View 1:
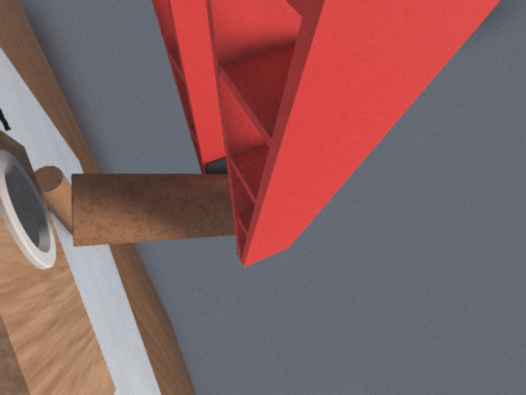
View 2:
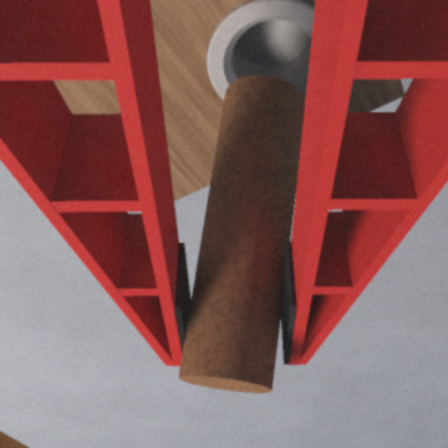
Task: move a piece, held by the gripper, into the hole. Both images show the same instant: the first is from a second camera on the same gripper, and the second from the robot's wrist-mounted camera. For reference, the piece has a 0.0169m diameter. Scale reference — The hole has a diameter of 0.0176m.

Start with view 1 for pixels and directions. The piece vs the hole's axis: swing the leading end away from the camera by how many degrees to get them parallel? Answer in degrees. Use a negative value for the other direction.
10

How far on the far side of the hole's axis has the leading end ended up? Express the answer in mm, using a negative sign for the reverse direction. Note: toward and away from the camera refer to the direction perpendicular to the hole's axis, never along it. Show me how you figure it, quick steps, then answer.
View 1: leading end at x=72, y=210, hole at x=29, y=208
View 2: leading end at x=265, y=101, hole at x=273, y=64
Let g be the gap along the axis, d the offset away from view 1's camera, and s the offset downward in view 1
s ≈ 3.5 mm
In view 1 it looks 7.9 mm out along the axis: 0.97 g + 0.24 d = 7.9
In view 2 it looks 6.8 mm out along the axis: 0.55 g + 0.69 d + 0.47 s = 6.8
Solving: g = 7.8 mm, d = 1.2 mm
=> 1.2

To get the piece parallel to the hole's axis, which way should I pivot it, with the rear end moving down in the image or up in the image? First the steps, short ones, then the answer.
Leading end at x=72, y=210
30 mm back along its center line: x=197, y=205
If it were straight, that would be at x=194, y=167
The difference has a component of 38.2 px down in the image
At about 3.89 px/mm, that's 38.2 / 3.89 = 9.8 mm
Its rear end leans asin(9.8 / 30) = 19° that way, so its leading end points up in the image
=> up

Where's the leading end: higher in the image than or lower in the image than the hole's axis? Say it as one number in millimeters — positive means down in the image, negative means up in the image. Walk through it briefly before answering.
Leading end at x=72, y=210, hole at x=29, y=208
Gap along the axis ≈ 7.8 mm
Pushed straight in, it lands at x=37, y=222
Its miss has a component of 16.0 px down in the image
Scale that way ≈ 4.53 px/mm
Offset = 16.0 / 4.53 = 3.5 mm
=> 3.5
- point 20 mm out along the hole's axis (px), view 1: x=118, y=178
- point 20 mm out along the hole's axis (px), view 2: x=278, y=127
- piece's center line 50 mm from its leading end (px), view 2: x=231, y=338
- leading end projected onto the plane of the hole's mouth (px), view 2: x=264, y=78
